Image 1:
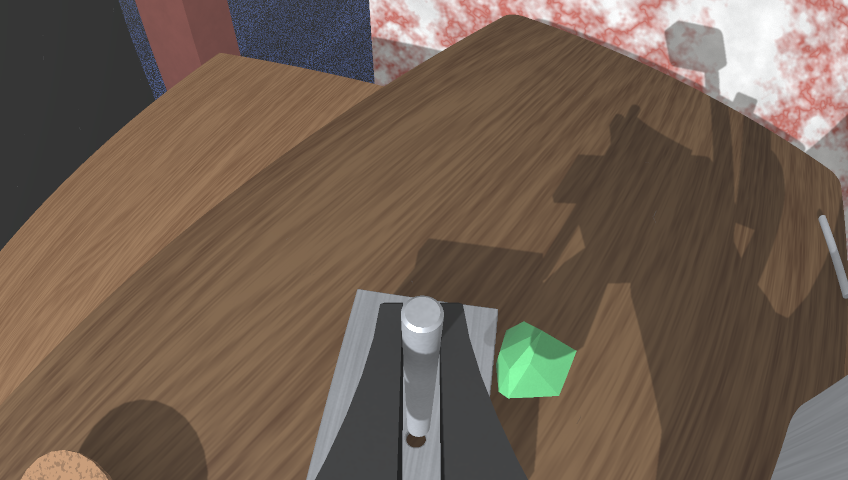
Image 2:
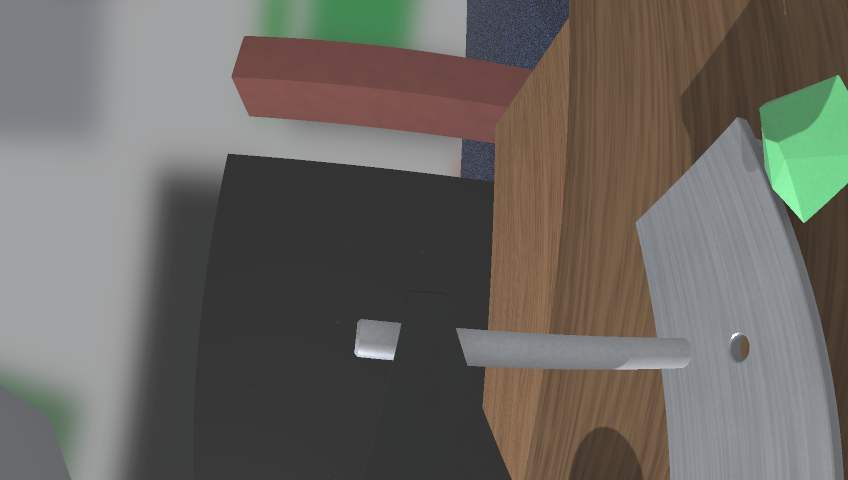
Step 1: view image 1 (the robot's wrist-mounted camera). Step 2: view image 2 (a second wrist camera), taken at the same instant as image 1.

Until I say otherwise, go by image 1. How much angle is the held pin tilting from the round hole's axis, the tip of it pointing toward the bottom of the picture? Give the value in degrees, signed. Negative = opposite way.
1

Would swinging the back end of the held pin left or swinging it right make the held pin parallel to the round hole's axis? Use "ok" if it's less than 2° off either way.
ok

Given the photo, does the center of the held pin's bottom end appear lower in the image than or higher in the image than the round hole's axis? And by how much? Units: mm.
lower, 1.2 mm
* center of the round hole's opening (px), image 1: (416, 437)
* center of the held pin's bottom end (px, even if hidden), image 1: (418, 426)
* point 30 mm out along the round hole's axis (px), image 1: (415, 415)
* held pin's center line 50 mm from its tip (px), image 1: (420, 364)
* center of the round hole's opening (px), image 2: (738, 347)
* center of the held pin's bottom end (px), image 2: (683, 353)
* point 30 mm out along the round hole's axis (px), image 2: (652, 350)
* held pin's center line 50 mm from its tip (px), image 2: (475, 347)
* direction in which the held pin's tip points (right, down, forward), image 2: [0.99, 0.12, 0.12]
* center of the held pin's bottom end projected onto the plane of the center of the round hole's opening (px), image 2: (742, 350)
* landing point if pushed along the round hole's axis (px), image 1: (418, 440)

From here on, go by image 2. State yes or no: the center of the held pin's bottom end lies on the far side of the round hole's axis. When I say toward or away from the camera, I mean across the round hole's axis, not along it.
no

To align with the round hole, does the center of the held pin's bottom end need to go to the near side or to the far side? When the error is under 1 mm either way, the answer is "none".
far side
